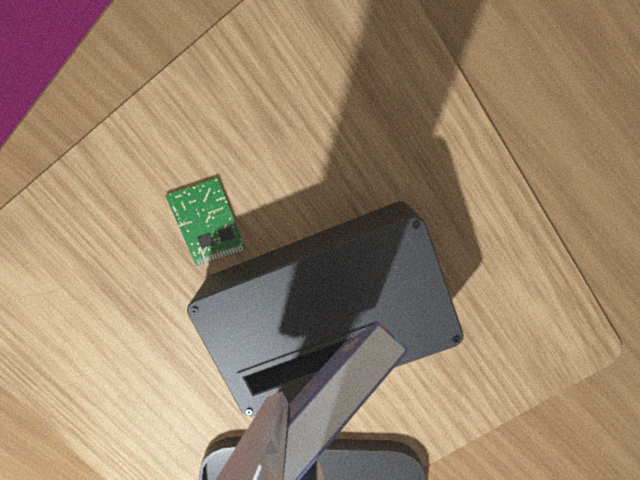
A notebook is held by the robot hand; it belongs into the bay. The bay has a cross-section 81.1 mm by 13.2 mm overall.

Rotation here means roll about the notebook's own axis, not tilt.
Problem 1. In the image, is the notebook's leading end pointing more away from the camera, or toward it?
Away
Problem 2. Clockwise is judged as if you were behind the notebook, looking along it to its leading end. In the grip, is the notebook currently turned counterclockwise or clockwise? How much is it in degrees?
20 degrees counterclockwise
